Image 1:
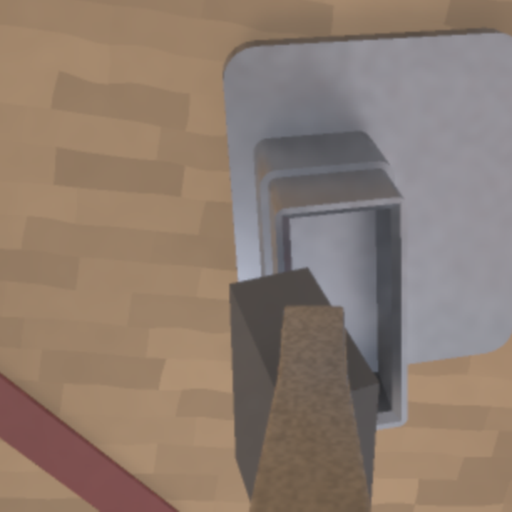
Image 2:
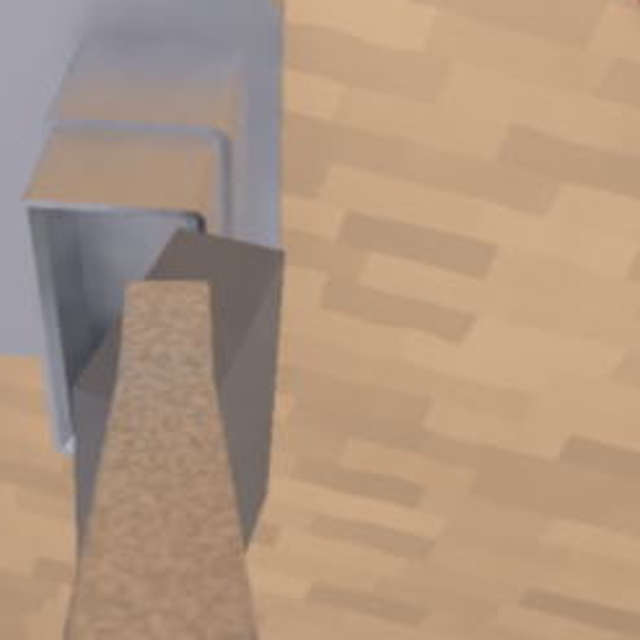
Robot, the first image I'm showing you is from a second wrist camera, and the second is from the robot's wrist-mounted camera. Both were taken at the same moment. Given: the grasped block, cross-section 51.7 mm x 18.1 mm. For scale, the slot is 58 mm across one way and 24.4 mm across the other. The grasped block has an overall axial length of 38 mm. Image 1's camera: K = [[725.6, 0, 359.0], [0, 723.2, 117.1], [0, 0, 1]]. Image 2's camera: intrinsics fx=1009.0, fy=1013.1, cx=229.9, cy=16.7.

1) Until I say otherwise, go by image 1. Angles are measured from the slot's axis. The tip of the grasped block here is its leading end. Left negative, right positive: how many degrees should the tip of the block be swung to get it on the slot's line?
10.5°
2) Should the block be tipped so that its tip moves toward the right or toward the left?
Its tip should move toward the right.
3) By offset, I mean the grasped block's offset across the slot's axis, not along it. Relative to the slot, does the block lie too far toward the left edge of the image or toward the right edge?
It lies too far toward the left edge.
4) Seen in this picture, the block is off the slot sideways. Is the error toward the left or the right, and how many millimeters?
Toward the left, 20 mm
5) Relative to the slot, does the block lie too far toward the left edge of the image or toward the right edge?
It lies too far toward the left edge.
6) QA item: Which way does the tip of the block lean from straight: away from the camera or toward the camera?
The tip leans 9.5° toward the camera.
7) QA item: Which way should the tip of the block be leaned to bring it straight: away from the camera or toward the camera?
The tip should be leaned 9.5° away from the camera.
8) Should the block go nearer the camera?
Yes
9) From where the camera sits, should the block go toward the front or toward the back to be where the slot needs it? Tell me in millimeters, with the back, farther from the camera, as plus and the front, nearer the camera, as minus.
-1 mm
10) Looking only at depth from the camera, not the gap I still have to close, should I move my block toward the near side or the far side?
Toward the near side.
